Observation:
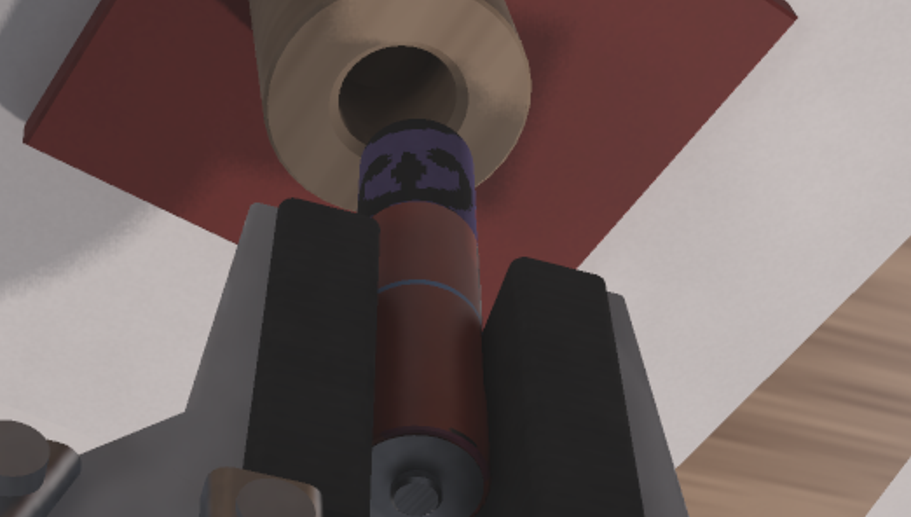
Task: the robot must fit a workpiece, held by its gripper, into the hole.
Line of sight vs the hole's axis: 31.2 degrees
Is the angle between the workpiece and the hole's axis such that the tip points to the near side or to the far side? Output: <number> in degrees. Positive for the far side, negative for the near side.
+4.1
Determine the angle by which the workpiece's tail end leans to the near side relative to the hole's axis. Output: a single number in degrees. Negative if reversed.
+4.1
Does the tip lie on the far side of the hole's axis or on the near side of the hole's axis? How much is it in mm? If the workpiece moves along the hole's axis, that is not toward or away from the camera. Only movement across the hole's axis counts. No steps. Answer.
0.1 mm to the far side
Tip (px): (416, 167)
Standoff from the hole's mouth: 11.2 mm
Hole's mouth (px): (399, 104)
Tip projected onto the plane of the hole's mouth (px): (400, 104)
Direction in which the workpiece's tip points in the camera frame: [0.00, -0.61, 0.79]
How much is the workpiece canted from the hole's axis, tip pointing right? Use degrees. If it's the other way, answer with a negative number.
+7.3
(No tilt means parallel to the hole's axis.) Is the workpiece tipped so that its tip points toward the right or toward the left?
Its tip points toward the right.
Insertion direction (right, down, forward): [-0.14, -0.64, 0.75]
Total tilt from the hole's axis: 8.4 degrees
